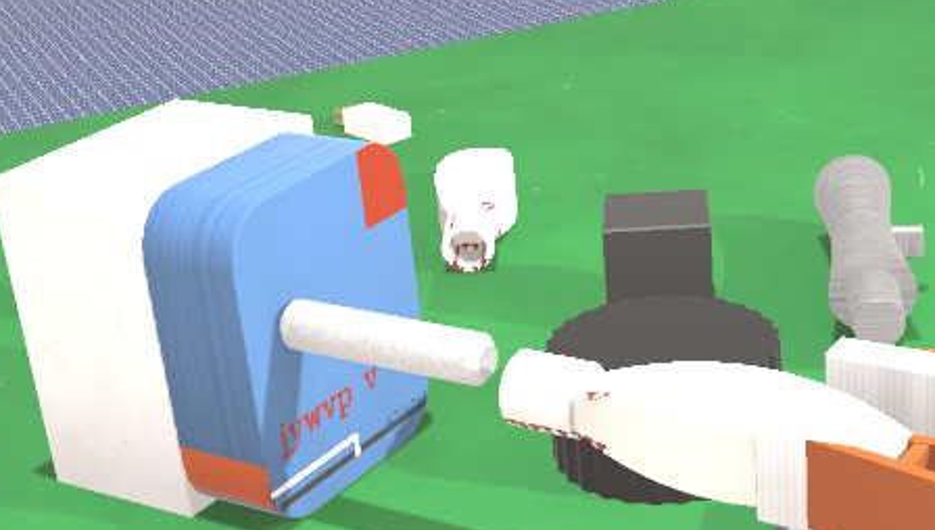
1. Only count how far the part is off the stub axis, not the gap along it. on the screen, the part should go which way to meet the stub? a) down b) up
b
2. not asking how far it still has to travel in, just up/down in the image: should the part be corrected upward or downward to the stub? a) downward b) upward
b
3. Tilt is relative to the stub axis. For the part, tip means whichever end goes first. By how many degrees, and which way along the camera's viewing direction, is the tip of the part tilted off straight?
2° toward the camera
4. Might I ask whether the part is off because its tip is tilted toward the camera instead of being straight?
Yes
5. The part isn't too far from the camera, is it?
No, it isn't.
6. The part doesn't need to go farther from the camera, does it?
Yes, it does.
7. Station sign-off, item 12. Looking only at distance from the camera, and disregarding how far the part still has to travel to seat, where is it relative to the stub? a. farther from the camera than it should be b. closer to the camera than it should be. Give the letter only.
b
